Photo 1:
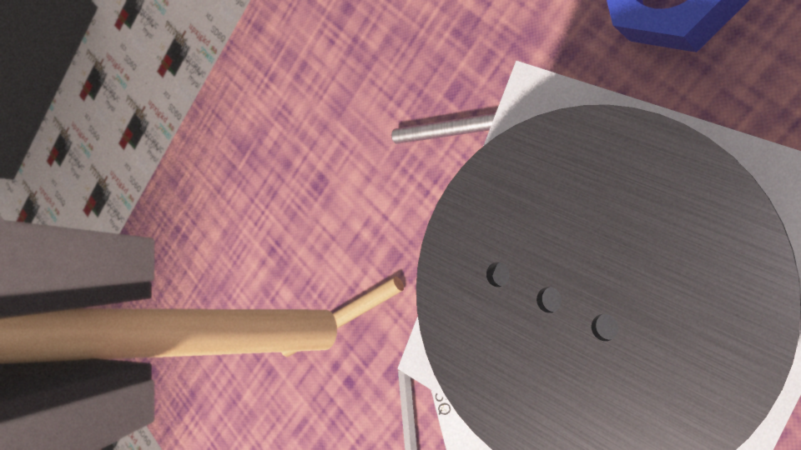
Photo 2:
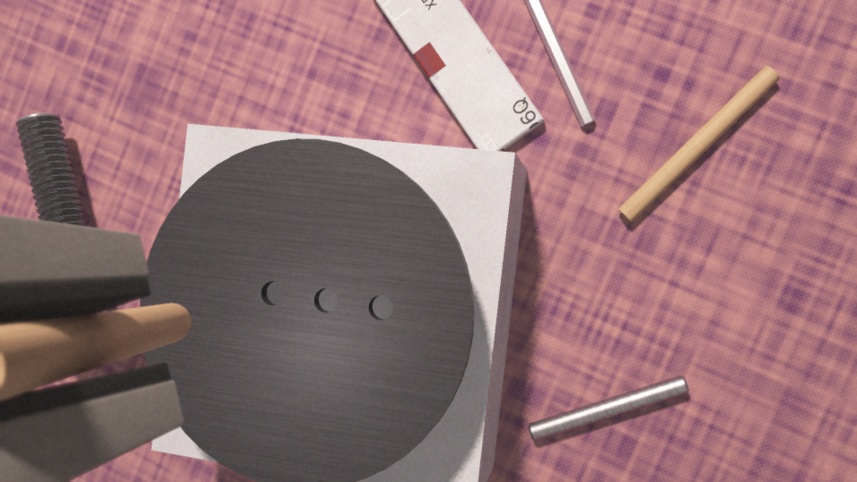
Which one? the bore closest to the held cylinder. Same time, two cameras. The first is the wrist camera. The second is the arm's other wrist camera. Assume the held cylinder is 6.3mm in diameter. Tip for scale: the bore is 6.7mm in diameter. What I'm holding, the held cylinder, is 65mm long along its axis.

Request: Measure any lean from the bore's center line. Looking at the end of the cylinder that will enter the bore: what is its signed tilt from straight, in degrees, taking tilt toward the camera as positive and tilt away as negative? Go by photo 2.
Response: -16°

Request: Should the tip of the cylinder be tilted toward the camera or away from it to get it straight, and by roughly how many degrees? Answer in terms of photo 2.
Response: Toward the camera, 16°

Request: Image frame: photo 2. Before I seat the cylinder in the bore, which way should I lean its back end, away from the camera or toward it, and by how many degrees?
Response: Away from the camera, by 16 degrees.

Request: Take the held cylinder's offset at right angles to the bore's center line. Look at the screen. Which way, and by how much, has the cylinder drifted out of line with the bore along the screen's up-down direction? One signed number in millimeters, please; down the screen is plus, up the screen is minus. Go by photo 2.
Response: -0.7 mm

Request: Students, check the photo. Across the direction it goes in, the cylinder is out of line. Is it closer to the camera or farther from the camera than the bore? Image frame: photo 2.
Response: Closer

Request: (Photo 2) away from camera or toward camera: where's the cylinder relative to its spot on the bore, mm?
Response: toward camera, 4.0 mm

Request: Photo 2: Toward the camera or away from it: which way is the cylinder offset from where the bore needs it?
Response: Toward
